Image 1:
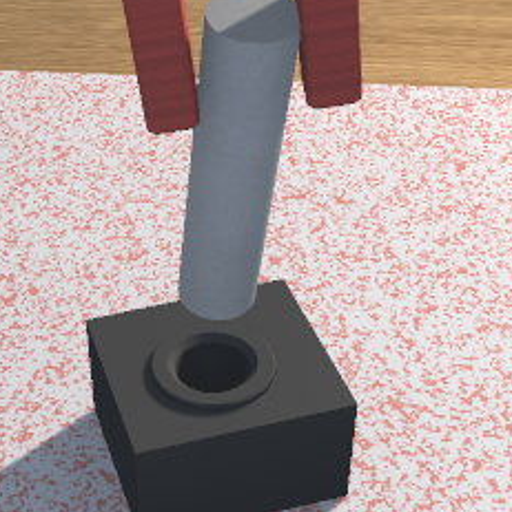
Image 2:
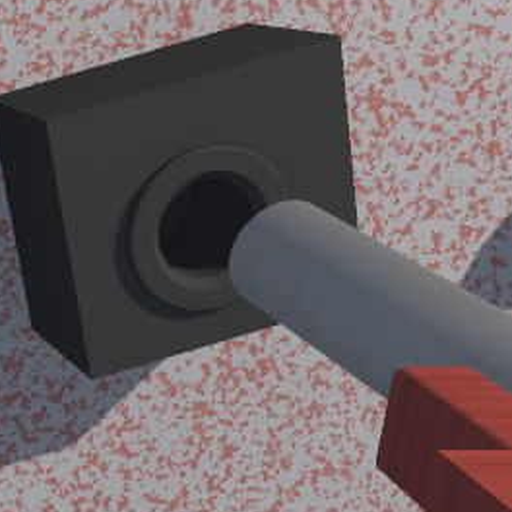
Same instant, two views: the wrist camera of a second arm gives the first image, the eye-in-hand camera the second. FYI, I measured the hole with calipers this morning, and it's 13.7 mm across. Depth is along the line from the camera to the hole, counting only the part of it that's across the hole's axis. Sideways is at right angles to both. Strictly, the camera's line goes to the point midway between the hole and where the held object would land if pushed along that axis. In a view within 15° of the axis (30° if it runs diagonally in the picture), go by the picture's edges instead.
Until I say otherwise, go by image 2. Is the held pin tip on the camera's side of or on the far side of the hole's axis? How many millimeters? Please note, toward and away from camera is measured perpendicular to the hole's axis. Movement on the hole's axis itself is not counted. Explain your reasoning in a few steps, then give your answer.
Image 2: tip at [279, 252], hole at [211, 231]
Image 1: tip at [216, 291], hole at [212, 361]
Let g be the gap along the axis, d the offset away from image 2's camera, and s the offset downward in image 2
s ≈ -1.1 mm
In image 2 it looks 8.3 mm out along the axis: 0.5 g + 0.87 d + 0.01 s = 8.3
In image 1 it looks 12.3 mm out along the axis: 0.74 g - 0.24 d - 0.63 s = 12.3
Solving: g = 15.8 mm, d = 0.5 mm
Answer: 0.5 mm to the far side
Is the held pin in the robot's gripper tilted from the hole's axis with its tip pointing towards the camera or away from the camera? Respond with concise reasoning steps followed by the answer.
If it were straight, the held pin would be seen about 33° from end-on
It's seen about 41° from end-on
Its back end leans 41 - 33 = 8° away from the camera, so its tip points towards the camera
Answer: towards
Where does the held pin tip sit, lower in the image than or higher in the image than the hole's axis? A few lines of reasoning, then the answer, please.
Tip at [279, 252], hole at [211, 231]
Gap along the axis ≈ 15.9 mm
Pushed straight in, it lands at [217, 224]
Its miss has a component of 8.2 px up in the image
Scale that way ≈ 7.74 px/mm
Offset = 8.2 / 7.74 = 1.1 mm
Answer: higher
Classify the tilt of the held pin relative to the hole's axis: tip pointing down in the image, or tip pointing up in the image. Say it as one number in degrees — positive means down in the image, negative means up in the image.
-5
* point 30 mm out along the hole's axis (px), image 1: [212, 228]
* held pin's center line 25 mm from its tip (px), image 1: [231, 183]
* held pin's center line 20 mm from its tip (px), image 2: [385, 320]
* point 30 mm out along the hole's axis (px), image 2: [338, 289]
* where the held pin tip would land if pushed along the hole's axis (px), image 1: [216, 358]
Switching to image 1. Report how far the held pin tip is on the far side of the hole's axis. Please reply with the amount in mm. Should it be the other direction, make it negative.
0.9
